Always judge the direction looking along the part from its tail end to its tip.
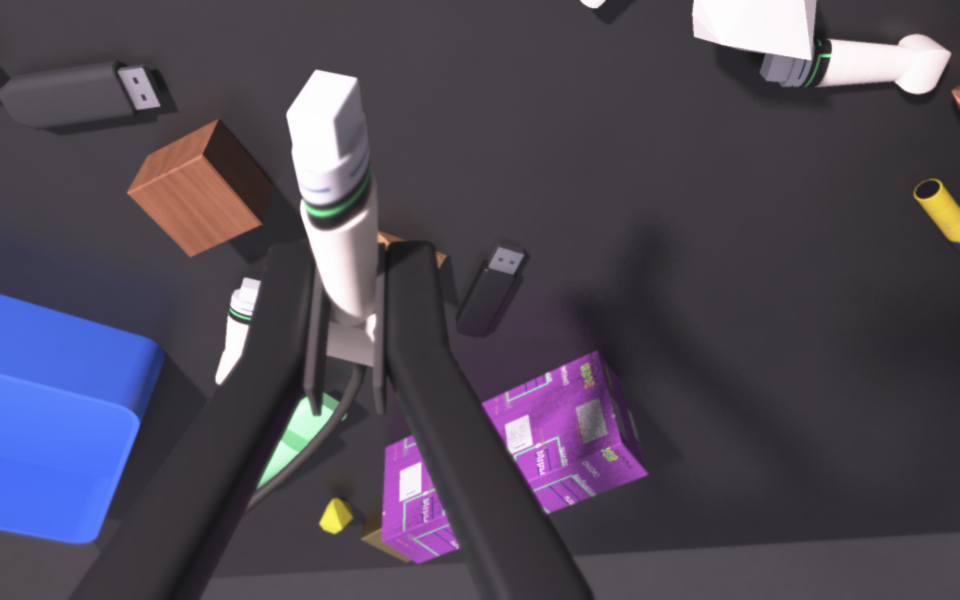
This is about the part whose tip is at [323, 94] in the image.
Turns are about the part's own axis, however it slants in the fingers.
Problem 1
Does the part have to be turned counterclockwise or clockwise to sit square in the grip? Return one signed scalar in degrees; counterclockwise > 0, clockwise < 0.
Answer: -18.1
